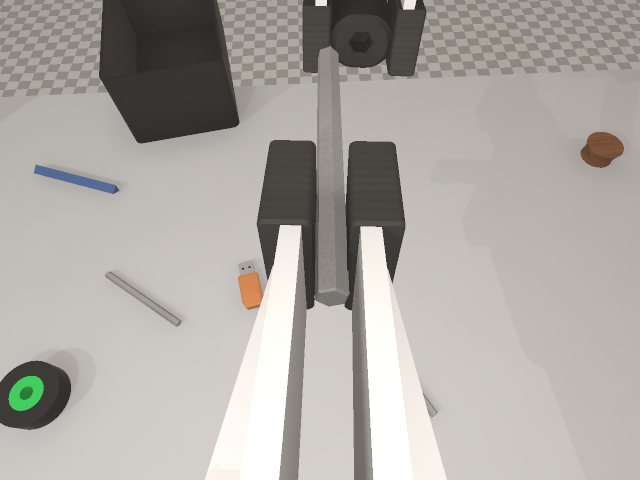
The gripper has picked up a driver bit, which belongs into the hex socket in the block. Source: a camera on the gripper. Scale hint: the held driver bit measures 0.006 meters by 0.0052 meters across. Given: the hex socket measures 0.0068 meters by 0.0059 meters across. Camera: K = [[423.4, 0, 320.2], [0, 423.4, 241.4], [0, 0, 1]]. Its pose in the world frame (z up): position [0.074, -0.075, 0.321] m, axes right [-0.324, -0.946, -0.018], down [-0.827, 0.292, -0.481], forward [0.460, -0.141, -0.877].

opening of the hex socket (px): (361, 43)
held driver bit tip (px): (328, 55)
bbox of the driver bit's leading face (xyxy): [318, 46, 337, 65]
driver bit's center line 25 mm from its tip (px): (328, 107)
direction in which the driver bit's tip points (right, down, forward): [0.00, -0.78, 0.62]
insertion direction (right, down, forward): [0.03, -0.78, 0.62]
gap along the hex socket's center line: 8.5 mm
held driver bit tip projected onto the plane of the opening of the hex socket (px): (328, 41)
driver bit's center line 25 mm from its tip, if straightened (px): (326, 107)
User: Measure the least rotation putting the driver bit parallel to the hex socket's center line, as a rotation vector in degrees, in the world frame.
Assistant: [0, 0, -2]
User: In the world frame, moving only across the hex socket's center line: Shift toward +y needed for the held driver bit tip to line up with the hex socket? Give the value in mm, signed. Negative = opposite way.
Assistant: -9.0
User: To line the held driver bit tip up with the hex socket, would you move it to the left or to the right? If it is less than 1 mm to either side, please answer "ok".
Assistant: right
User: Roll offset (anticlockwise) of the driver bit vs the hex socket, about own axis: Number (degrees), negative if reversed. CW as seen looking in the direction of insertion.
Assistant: 20
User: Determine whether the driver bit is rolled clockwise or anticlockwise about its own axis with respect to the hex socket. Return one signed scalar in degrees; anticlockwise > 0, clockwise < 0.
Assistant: 20
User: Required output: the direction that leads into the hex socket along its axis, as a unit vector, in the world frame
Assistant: [0.92, -0.34, -0.17]
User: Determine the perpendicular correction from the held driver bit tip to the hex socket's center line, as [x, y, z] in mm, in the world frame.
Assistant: [-3.5, -9.0, -0.8]
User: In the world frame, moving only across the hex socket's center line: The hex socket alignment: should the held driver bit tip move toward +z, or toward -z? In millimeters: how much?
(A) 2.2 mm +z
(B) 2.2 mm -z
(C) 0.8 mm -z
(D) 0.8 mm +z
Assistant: C
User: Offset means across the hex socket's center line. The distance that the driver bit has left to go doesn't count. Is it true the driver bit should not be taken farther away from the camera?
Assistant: No
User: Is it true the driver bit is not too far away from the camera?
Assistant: Yes
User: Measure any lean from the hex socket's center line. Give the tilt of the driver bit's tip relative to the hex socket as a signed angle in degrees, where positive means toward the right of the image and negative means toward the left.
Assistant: -2°
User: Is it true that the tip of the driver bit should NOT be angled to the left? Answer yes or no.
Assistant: yes
